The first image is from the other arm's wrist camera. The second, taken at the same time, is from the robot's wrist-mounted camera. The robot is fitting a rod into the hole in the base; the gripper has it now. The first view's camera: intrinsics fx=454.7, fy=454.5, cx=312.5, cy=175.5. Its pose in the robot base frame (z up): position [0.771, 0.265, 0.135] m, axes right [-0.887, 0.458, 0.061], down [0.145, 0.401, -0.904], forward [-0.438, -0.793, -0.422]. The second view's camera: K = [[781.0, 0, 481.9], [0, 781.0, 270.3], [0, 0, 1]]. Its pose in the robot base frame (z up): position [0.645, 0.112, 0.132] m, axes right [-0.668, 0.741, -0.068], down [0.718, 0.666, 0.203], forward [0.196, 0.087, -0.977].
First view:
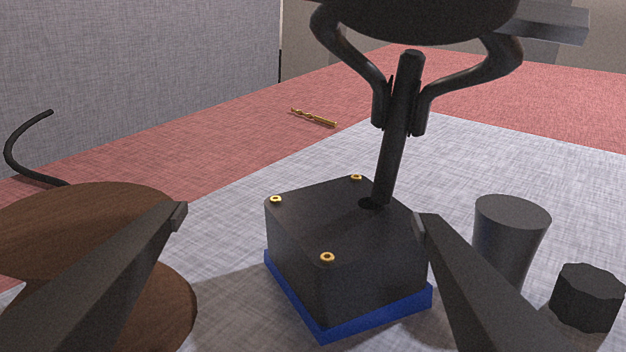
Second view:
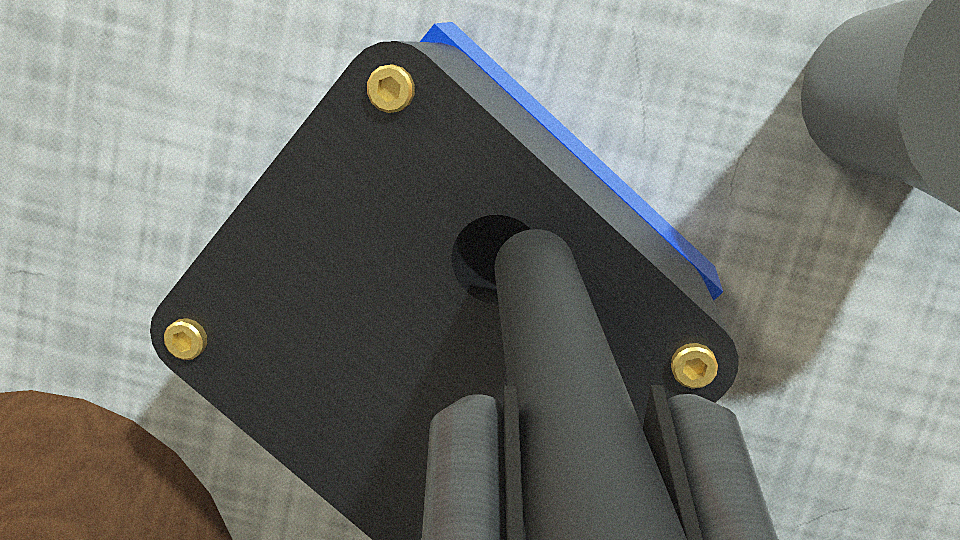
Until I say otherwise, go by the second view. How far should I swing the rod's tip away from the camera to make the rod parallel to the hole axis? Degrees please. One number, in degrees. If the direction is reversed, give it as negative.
2

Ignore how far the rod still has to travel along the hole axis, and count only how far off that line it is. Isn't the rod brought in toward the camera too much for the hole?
Yes

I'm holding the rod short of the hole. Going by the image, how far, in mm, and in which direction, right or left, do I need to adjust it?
4.1 mm, left

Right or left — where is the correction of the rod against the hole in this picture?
Left
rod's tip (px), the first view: (380, 200)
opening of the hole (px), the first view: (369, 203)
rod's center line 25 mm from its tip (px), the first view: (391, 152)
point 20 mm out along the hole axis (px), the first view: (371, 162)
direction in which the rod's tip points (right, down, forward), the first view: [-0.09, 0.81, 0.58]
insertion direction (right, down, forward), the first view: [0.02, 0.89, 0.46]
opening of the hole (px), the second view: (497, 260)
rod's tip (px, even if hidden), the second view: (533, 263)
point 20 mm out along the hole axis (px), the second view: (473, 314)
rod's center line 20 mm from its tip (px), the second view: (552, 337)
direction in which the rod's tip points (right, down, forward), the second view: [-0.03, -0.35, 0.93]
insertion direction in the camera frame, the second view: [0.13, -0.27, 0.95]
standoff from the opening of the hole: 2.0 mm
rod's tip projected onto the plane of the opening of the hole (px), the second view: (534, 258)
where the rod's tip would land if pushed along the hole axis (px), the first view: (380, 204)

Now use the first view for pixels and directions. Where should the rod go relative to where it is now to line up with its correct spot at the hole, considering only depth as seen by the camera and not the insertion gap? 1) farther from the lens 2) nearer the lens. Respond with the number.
1

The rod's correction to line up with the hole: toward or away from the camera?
Away
